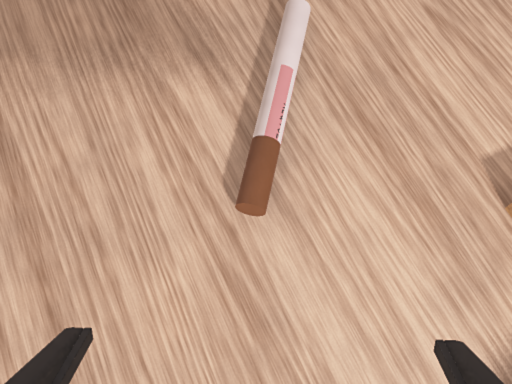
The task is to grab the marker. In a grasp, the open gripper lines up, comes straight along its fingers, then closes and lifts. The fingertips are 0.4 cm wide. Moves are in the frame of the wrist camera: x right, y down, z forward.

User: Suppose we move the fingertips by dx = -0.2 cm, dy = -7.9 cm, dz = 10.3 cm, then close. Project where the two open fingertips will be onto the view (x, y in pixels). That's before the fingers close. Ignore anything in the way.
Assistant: (161, 110) and (350, 114)

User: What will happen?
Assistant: The fingers miss it, and close on air.
